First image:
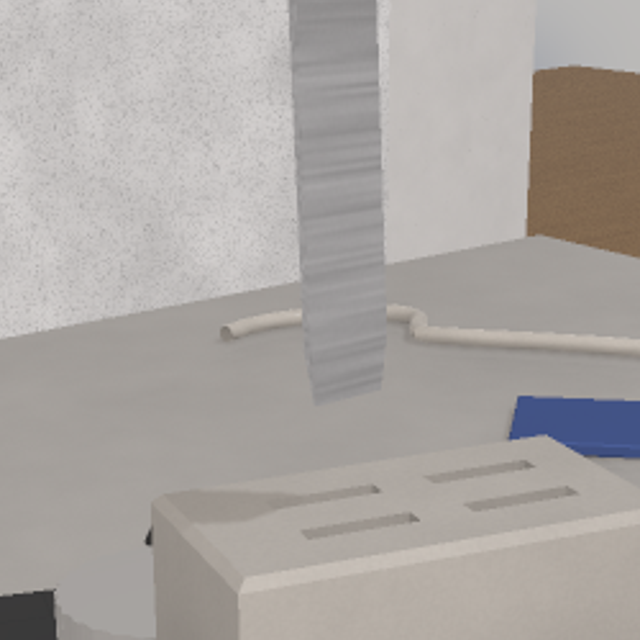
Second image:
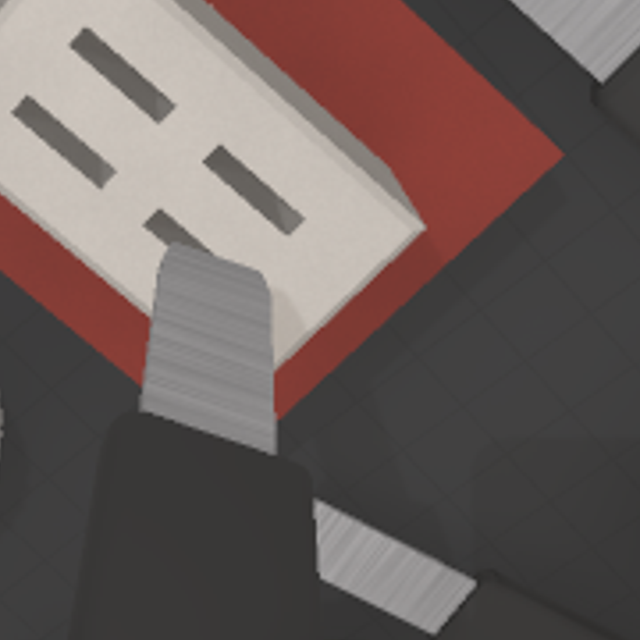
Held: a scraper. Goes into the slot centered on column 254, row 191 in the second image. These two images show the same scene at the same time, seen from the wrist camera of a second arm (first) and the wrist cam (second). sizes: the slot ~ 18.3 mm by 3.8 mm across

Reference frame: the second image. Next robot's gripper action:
Swing the scraper's rear end 5 degrees right and 3 degrees towards the camera, pivoting on its tip. Turn it 22 degrees clockwise, as seen from its rear end. Shift the scraper 7.7 mm right and 3.0 mm towards the camera. Then guide it straight in.
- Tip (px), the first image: (348, 397)
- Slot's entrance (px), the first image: (360, 525)
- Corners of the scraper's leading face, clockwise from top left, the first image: (314, 405), (376, 389), (381, 389), (318, 406)
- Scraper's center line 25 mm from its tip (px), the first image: (341, 227)
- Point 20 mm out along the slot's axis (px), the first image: (361, 396)
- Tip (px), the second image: (215, 258)
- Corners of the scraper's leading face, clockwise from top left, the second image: (172, 241), (261, 271), (259, 276), (170, 246)
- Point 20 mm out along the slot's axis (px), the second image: (266, 231)
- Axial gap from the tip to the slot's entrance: 17.2 mm
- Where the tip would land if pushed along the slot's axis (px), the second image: (208, 222)
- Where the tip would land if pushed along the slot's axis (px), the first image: (347, 505)
